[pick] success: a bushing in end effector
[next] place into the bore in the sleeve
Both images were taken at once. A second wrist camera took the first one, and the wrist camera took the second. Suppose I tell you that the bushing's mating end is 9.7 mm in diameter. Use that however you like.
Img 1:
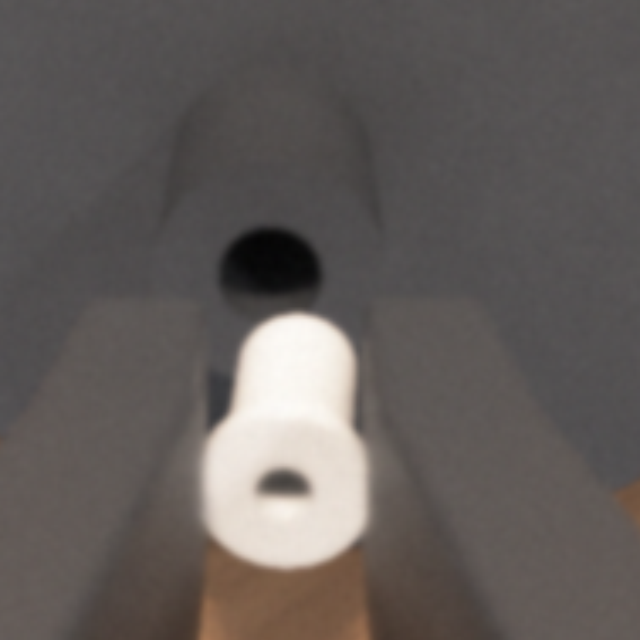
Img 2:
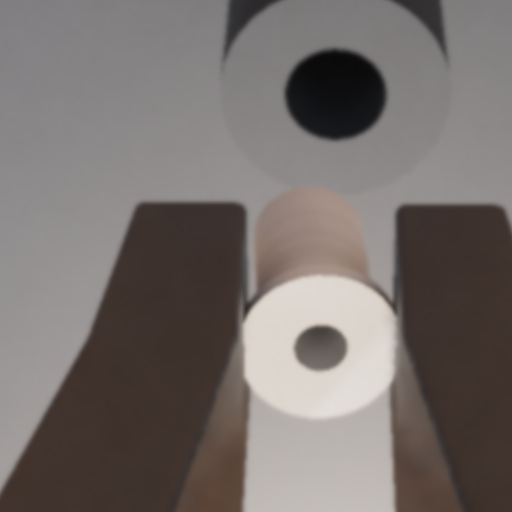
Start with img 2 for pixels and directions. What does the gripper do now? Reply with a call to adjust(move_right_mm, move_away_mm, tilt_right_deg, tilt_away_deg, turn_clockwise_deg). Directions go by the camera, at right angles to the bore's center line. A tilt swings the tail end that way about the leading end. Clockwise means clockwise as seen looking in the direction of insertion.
adjust(2.5, -1.3, -3, 4, 0)
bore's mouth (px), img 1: (270, 276)
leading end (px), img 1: (297, 368)
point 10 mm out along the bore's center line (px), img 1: (269, 315)
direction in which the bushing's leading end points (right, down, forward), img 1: [0.06, -0.46, 0.89]
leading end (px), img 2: (308, 236)
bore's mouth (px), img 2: (335, 95)
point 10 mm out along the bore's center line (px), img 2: (336, 143)
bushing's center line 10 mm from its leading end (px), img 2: (314, 289)
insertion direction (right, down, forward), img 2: [-0.03, -0.55, 0.83]
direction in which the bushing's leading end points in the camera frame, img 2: [-0.09, -0.49, 0.87]
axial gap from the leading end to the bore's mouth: 25 mm
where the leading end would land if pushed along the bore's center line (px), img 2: (310, 106)
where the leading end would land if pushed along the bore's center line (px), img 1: (296, 263)
